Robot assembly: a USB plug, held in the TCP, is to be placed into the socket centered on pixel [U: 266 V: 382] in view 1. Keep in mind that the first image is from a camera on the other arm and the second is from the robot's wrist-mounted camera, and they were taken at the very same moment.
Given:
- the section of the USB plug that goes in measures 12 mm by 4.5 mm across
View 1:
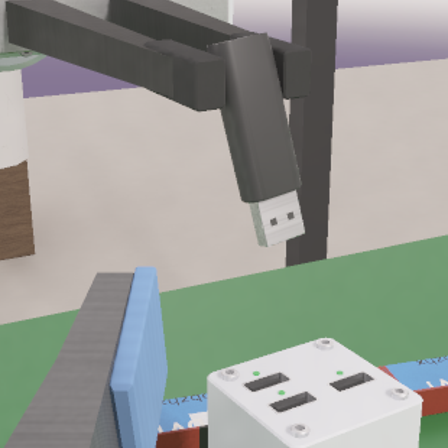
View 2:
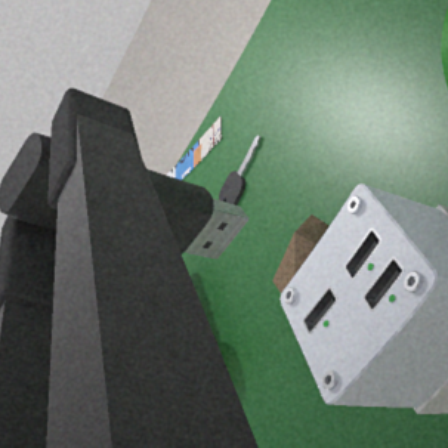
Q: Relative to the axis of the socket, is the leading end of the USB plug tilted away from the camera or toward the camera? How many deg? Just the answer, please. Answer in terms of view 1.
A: 8.6° toward
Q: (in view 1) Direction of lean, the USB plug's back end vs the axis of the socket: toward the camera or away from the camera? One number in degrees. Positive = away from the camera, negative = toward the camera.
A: 8.6
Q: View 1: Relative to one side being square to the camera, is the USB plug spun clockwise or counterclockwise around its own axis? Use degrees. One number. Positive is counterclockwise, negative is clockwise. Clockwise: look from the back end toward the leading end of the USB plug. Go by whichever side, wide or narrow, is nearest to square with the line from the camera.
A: 31.0
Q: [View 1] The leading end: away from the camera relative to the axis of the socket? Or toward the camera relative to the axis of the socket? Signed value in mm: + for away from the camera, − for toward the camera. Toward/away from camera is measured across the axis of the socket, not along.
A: -5
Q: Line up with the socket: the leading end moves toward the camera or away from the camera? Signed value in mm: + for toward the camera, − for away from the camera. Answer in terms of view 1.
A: -5
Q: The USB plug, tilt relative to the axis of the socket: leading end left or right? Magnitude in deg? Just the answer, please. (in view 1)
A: 13.6° right
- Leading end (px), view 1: (282,239)
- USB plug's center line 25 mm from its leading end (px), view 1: (260,144)
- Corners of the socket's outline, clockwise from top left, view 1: (242,384), (280,372), (291,379), (252,392)
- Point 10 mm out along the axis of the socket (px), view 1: (267,350)
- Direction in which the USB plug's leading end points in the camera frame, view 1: [0.21, 0.94, 0.26]
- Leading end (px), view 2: (229,233)
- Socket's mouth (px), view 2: (383,284)
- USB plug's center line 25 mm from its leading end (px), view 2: (139,209)
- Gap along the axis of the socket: 45 mm
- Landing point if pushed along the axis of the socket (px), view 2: (373,270)
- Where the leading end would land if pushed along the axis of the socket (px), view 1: (278,390)
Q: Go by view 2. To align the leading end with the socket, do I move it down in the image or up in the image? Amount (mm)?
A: 3 mm down
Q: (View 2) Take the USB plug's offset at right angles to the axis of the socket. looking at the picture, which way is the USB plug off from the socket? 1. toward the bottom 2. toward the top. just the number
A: 2
